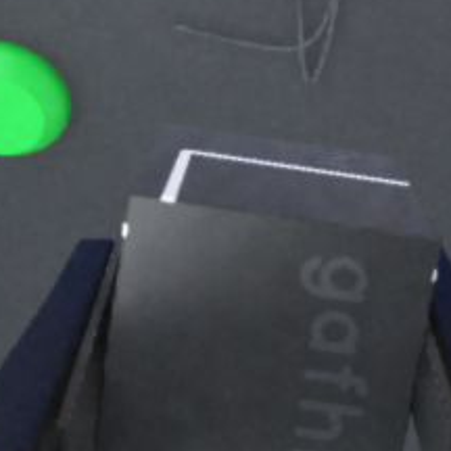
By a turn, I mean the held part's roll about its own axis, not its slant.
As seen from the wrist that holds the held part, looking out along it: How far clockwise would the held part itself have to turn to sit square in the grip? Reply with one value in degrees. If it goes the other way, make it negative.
-9
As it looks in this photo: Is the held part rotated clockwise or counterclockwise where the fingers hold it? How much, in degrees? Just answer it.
Clockwise, 9°
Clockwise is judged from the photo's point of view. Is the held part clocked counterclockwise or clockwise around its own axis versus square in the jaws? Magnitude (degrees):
Clockwise, 9°
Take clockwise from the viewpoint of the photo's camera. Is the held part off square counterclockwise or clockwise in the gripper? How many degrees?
Clockwise, 9°
